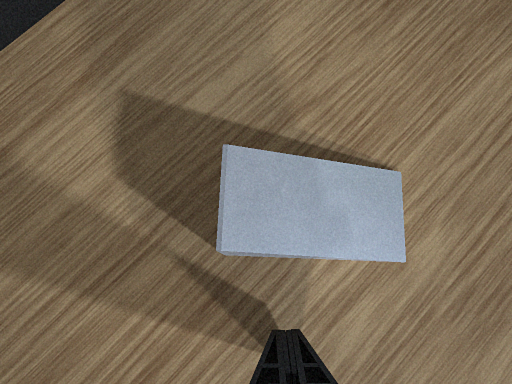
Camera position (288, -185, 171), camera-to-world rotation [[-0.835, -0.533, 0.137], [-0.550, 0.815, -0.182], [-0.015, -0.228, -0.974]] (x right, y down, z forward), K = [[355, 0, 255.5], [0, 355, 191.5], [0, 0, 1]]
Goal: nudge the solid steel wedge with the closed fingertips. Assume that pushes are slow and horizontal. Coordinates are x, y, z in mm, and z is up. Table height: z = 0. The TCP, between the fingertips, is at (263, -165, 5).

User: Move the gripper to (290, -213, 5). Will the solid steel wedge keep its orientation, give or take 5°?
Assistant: Yes.
